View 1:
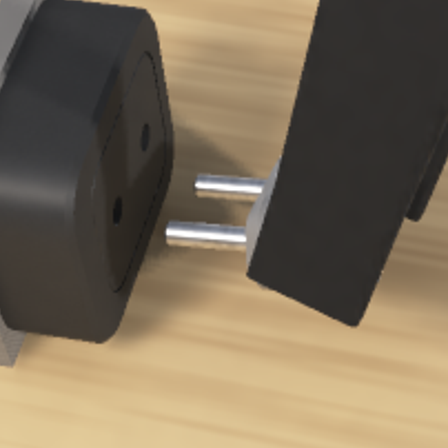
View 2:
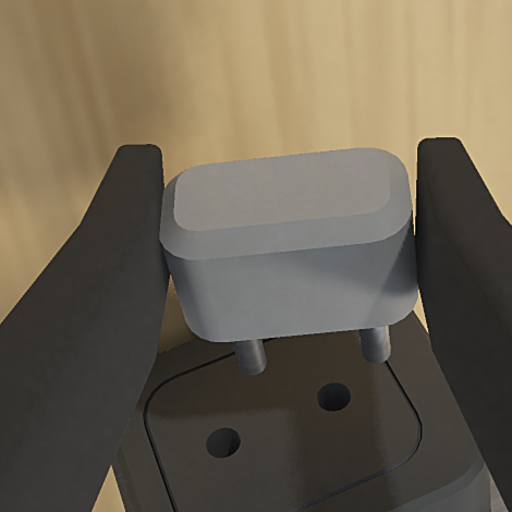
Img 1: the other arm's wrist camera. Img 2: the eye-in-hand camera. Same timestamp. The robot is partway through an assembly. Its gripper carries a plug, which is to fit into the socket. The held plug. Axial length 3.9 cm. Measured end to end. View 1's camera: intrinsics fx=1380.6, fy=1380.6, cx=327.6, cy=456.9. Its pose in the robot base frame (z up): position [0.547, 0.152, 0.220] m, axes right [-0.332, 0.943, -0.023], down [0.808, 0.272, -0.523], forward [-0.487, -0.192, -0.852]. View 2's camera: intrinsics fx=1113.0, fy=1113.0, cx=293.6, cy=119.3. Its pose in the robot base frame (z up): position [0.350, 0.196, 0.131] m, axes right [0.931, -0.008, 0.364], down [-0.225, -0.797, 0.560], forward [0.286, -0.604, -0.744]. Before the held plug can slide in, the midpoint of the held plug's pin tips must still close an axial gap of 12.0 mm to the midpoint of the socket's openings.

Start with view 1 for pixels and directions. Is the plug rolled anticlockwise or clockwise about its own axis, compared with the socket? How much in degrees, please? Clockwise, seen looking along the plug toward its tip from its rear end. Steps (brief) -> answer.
Across its tip, its midline runs from (181, 198) to (183, 218)
Matched to the socket, that would run from (180, 200) to (184, 215)
So it's rolled about 21° clockwise
Final answer: clockwise, 21 degrees

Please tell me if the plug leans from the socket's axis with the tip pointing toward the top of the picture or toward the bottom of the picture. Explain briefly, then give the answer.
Tip at (182, 208)
10 mm back along its center line: (234, 212)
If it were straight, that would be at (234, 215)
The difference has a component of 3.2 px toward the top of the picture
At about 5.49 px/mm, that's 3.2 / 5.49 = 0.6 mm
Its rear end leans asin(0.6 / 10) = 3° that way, so its tip points toward the bottom of the picture
Final answer: down

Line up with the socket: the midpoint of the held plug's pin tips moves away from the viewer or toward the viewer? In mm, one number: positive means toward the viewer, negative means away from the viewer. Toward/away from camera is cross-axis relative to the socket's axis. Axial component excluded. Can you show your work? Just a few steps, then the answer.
View 1: tip at (182, 208), socket at (131, 173)
View 2: tip at (314, 359), socket at (279, 419)
Let g be the gap along the axis, d the offset away from view 1's camera, and s the offset downward in view 1
s ≈ 5.0 mm
In view 1 it looks 9.9 mm out along the axis: 0.96 g + 0.29 d = 9.9
In view 2 it looks 7.4 mm across the axis (right is positive): -0.77 d + 0.64 s = 7.4
Solving: g = 12.0 mm, d = -5.5 mm
Final answer: -5.5

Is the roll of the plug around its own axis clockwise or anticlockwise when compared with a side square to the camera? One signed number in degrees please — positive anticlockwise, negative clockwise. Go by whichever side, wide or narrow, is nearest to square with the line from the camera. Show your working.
Across its tip, its midline runs from (181, 198) to (183, 218)
Square to the camera, that would run from (183, 196) to (181, 219)
So it's rolled about 28° anticlockwise
Final answer: 28

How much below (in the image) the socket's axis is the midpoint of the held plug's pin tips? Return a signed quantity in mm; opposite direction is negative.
5.0

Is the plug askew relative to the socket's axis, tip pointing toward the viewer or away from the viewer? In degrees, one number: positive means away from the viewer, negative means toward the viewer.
2

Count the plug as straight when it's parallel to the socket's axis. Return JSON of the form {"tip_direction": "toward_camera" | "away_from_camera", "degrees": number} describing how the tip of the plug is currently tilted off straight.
{"tip_direction": "away_from_camera", "degrees": 2}
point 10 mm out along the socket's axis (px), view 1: (182, 180)
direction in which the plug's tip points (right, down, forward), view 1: [-0.98, -0.11, 0.17]
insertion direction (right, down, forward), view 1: [-0.98, -0.16, 0.13]
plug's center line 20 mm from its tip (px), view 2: (298, 278)
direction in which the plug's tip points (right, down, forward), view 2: [0.12, 0.72, 0.69]
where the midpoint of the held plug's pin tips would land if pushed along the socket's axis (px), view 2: (323, 406)
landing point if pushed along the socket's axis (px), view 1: (120, 199)
